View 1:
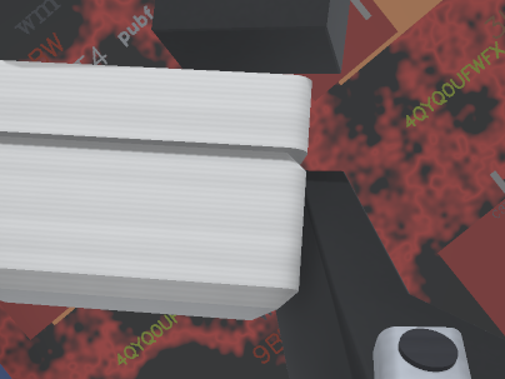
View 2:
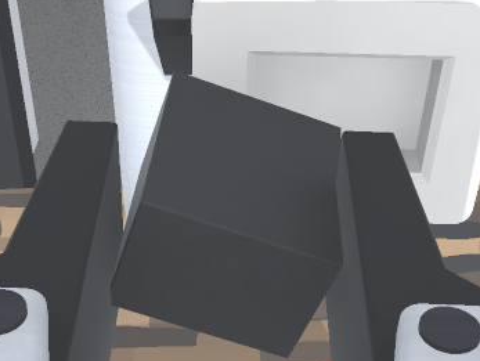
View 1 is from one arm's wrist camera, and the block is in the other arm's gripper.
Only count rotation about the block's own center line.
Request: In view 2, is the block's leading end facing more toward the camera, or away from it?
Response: away
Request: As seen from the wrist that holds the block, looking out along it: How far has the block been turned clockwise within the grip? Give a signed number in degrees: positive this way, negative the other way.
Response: 17
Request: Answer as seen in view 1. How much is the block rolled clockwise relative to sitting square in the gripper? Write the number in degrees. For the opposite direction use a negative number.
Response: -17
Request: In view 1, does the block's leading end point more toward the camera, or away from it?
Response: toward
